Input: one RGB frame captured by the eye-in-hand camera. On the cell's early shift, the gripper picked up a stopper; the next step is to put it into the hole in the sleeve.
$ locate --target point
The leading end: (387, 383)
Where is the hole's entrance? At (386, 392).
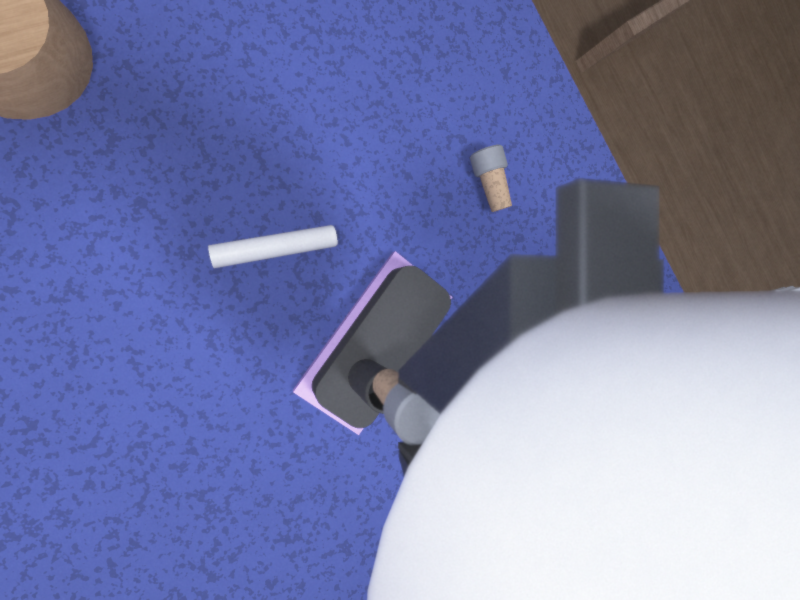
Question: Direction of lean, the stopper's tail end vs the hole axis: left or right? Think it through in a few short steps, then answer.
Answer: Leading end at (387, 383)
30 mm back along its center line: (419, 415)
If it were straight, that would be at (412, 400)
The difference has a component of 7.9 px right
At about 3.02 px/mm, that's 7.9 / 3.02 = 2.6 mm
Its tail end leans asin(2.6 / 30) = 5° that way, so its leading end points left
Final answer: right
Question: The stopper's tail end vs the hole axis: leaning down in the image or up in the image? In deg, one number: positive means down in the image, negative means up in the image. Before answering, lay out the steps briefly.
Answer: Leading end at (387, 383)
30 mm back along its center line: (419, 415)
If it were straight, that would be at (412, 400)
The difference has a component of 15.6 px down in the image
At about 3.19 px/mm, that's 15.6 / 3.19 = 4.9 mm
Its tail end leans asin(4.9 / 30) = 9° that way, so its leading end points up in the image
Final answer: 9
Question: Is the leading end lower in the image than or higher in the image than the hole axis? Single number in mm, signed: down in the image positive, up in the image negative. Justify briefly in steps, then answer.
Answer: Leading end at (387, 383), hole at (386, 392)
Gap along the axis ≈ 2.5 mm
Pushed straight in, it lands at (385, 382)
Its miss has a component of 10.7 px up in the image
Scale that way ≈ 2.61 px/mm
Offset = 10.7 / 2.61 = 4.1 mm
Final answer: -4.1
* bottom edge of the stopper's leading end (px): (386, 397)
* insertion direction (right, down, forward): [-0.29, 0.00, 0.96]
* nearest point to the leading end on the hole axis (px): (388, 394)
